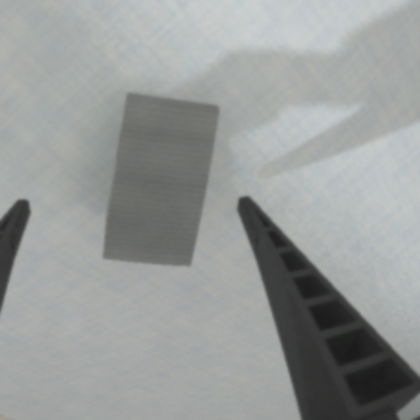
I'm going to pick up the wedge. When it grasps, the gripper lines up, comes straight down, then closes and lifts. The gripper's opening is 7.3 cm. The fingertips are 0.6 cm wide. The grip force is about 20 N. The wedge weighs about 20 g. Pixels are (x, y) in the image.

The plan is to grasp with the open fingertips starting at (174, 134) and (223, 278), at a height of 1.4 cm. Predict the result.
It slips out of the fingers as they lift.
